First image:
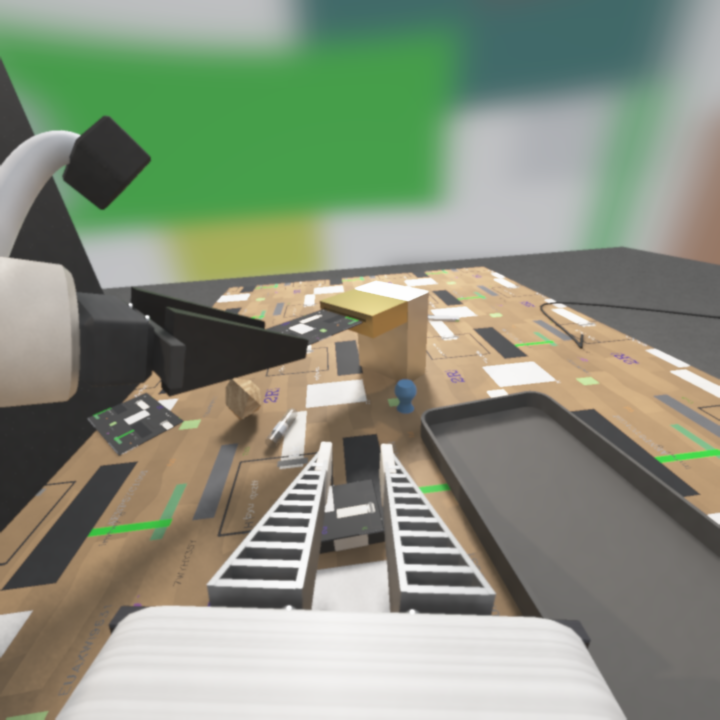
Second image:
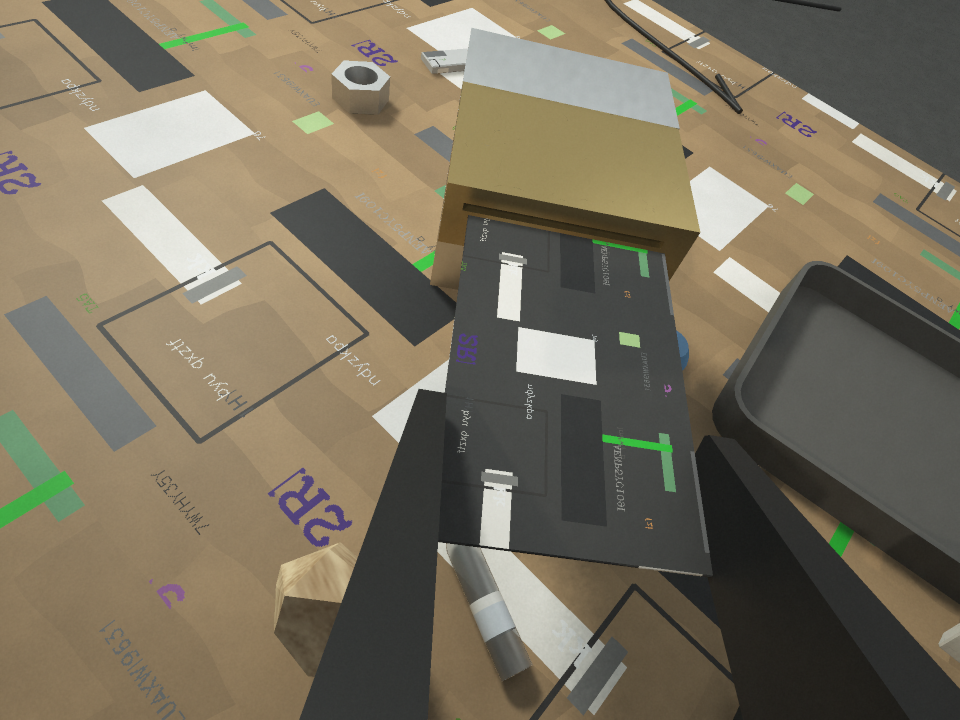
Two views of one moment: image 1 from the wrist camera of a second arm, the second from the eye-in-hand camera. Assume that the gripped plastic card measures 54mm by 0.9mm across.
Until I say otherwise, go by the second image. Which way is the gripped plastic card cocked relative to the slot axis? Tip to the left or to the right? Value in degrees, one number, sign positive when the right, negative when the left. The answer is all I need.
0
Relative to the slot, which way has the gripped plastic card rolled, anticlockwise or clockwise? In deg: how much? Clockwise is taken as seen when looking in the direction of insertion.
0°
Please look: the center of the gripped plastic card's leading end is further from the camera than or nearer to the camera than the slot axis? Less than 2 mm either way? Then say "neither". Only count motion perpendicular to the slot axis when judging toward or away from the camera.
neither
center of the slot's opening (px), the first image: [343, 314]
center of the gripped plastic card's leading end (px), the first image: [341, 315]
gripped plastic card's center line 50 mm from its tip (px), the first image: [294, 333]
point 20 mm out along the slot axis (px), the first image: [326, 321]
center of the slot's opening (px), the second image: [565, 226]
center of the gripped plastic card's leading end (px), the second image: [567, 235]
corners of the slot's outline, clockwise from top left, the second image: [463, 202], [664, 241], [660, 248], [462, 210]
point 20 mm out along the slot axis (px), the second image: [566, 280]
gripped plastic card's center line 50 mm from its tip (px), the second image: [570, 393]
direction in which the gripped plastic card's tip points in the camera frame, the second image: [0.07, -0.81, 0.58]
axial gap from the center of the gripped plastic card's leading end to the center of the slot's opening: 3.4 mm
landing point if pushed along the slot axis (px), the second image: [567, 226]
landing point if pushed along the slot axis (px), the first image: [344, 314]
